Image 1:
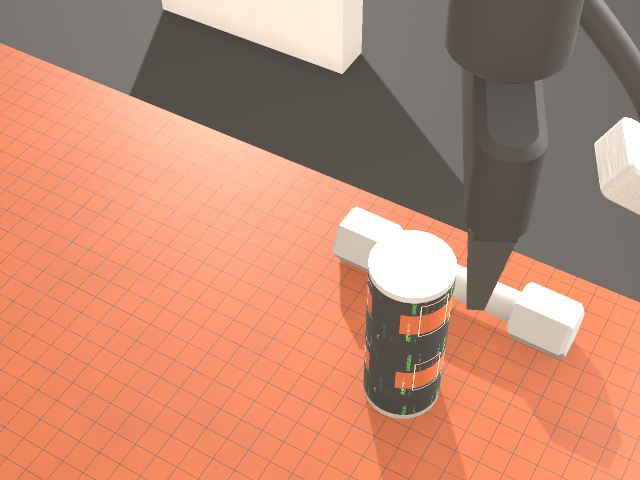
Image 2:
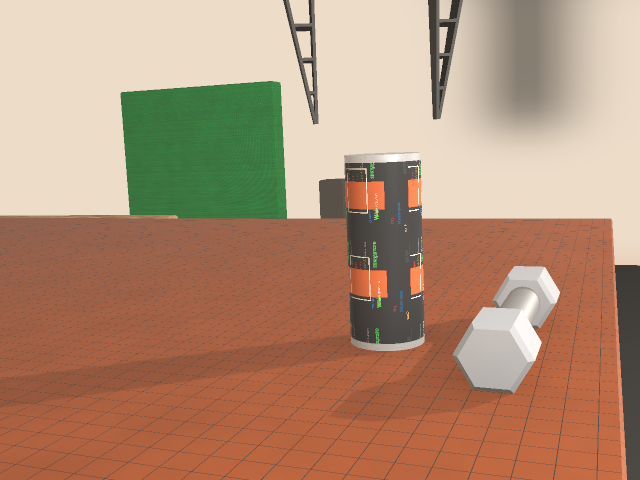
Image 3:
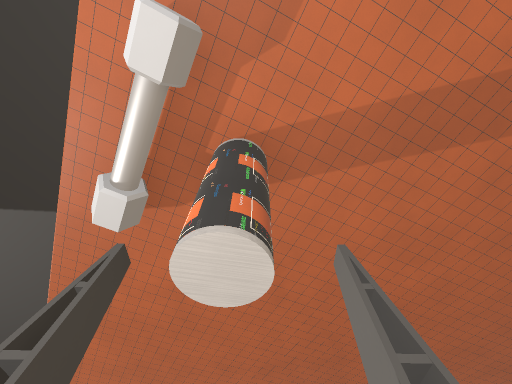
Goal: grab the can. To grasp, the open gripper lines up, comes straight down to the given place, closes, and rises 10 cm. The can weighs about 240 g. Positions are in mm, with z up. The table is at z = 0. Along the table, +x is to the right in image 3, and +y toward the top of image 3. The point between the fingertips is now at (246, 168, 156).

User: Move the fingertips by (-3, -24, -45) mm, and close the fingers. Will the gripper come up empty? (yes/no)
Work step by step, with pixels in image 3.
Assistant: Open fingertips: (167, 229) and (303, 229)
Their height above the table: 111 mm
Way in: clear.
The fingers overlap it by 23 mm from their tips.
Width at the pads: 52 mm
Once gripped, the pads press on it about 10° from head-on.
Weight: about 240 g
Center of mass: (233, 202), 10 mm horizontally from the middle of where it's gripped
The pads can hold that.
Answer: no

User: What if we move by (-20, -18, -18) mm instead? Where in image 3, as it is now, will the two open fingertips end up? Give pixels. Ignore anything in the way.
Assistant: (111, 254) and (275, 255)

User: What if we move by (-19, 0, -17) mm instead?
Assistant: (99, 225) and (278, 226)
